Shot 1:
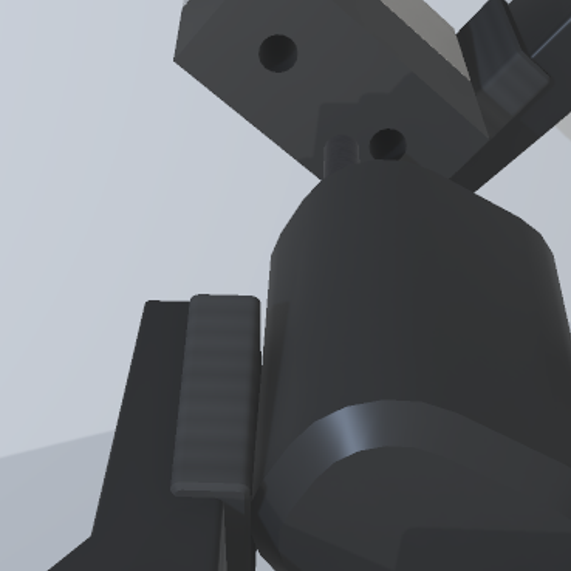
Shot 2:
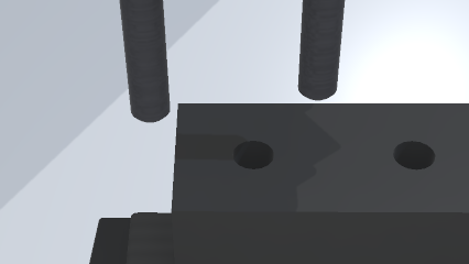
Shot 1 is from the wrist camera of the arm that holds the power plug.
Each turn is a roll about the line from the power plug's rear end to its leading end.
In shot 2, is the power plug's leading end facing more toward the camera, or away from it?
away
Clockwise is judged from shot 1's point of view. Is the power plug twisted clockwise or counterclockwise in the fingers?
clockwise
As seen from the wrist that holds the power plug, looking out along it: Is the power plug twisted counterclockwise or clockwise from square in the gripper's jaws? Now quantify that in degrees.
clockwise, 29 degrees
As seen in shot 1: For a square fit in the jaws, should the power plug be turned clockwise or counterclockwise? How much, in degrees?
counterclockwise, 29 degrees
